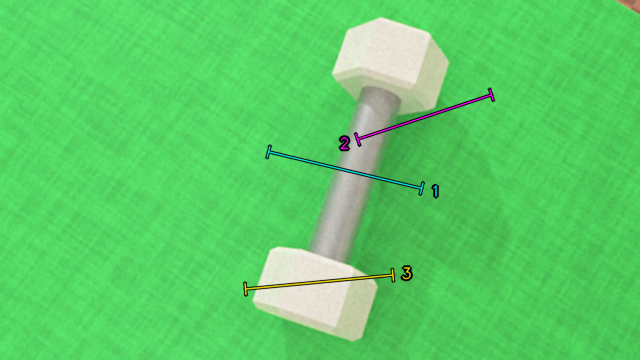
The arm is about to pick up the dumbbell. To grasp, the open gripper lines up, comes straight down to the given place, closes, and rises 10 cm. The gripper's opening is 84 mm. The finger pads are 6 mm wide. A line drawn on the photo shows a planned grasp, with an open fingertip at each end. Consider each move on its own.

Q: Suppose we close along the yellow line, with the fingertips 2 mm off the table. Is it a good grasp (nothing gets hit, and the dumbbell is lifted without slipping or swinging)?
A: No

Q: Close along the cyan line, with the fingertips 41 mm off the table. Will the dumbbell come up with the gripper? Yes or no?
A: No
